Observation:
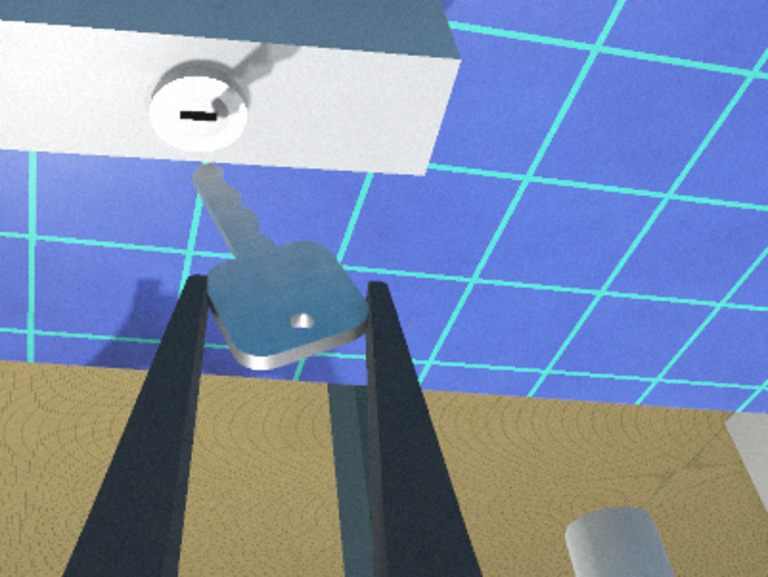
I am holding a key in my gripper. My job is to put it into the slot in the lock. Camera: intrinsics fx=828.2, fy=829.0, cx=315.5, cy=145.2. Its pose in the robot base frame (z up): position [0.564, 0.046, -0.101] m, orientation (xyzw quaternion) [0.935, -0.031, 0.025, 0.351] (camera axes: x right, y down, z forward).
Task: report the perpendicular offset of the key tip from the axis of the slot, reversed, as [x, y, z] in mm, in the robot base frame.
[-1.1, 5.8, 0.0]
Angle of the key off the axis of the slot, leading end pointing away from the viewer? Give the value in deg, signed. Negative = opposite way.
10
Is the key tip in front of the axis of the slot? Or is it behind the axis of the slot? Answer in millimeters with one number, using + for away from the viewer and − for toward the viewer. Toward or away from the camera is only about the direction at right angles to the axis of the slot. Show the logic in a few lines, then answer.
Leading end at (205, 168), slot at (198, 115)
Gap along the axis ≈ 11.4 mm
Pushed straight in, it lands at (206, 134)
Its miss has a component of 18.7 px away from the viewer
Scale that way ≈ 3.37 px/mm
Offset = 18.7 / 3.37 = 5.5 mm
Final answer: 5.5
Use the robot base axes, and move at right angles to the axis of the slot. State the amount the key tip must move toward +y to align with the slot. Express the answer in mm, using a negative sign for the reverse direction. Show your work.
Move to the right ≈ -2.1 mm, along [0.99, -0.17, 0.00]
Move away from the viewer ≈ -5.5 mm, along [-0.17, -0.99, 0.00]
y: -2.1 × -0.17 + -5.5 × -0.99 = 5.8 mm
Final answer: 5.8
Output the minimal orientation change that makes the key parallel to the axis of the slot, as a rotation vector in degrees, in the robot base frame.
[6, -21, 0]
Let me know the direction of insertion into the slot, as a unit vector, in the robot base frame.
[0.00, 0.00, -1.00]
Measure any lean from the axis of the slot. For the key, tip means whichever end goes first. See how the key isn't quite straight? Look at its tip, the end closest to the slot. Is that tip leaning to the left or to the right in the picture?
Left
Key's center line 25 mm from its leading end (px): (245, 234)
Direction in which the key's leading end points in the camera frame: [-0.42, -0.50, 0.76]
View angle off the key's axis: 38°
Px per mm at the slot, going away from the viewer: 3.4
